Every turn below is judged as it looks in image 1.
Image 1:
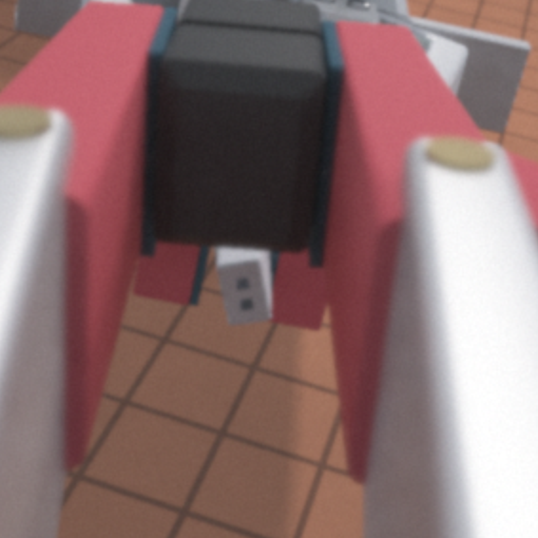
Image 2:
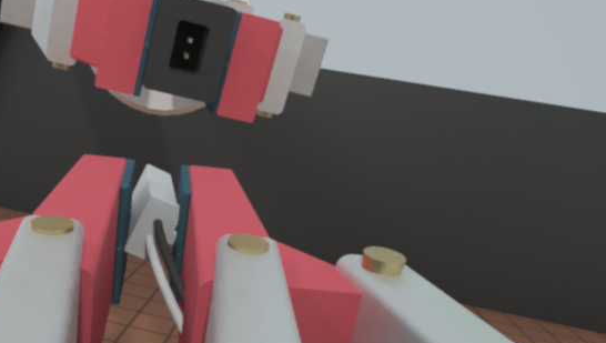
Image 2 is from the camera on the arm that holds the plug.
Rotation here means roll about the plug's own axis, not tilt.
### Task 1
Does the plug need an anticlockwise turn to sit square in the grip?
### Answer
No
